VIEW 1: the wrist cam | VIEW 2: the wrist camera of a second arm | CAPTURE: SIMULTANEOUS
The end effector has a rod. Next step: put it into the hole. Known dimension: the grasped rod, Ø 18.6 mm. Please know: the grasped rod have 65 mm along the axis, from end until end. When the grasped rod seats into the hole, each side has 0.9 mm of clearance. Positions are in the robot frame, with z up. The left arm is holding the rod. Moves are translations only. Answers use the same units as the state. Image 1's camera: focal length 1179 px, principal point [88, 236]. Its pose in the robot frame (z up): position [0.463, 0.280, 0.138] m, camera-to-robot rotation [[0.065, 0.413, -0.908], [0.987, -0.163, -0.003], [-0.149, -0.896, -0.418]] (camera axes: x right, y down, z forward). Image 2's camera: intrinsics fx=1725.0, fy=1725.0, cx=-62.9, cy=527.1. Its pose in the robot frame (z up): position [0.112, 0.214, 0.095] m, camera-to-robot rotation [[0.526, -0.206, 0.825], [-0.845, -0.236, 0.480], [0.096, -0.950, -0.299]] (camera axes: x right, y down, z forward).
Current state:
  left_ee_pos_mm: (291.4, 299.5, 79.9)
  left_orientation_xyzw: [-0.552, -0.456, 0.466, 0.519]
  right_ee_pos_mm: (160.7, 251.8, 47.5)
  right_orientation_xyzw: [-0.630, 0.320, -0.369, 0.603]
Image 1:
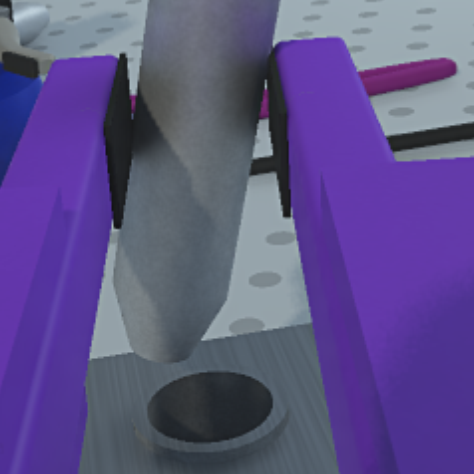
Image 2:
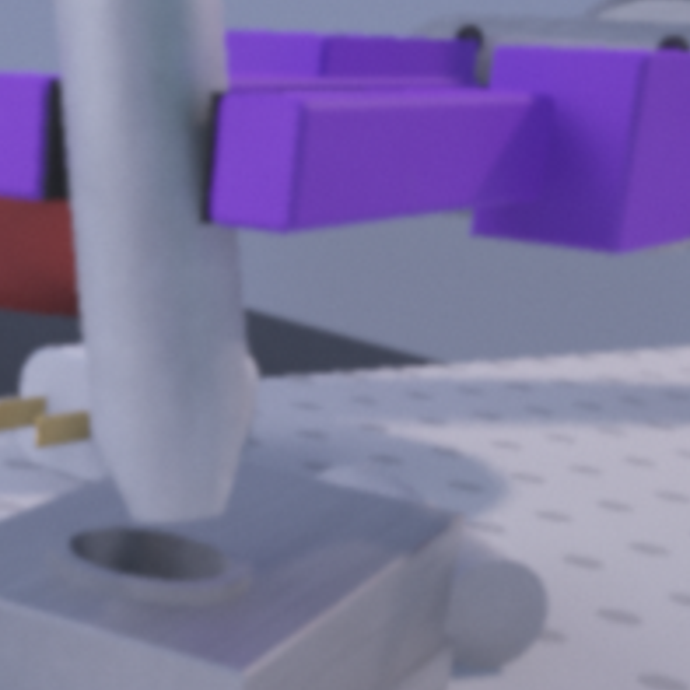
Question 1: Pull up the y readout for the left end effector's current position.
299.5 mm

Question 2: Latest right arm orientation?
[-0.630, 0.320, -0.369, 0.603]
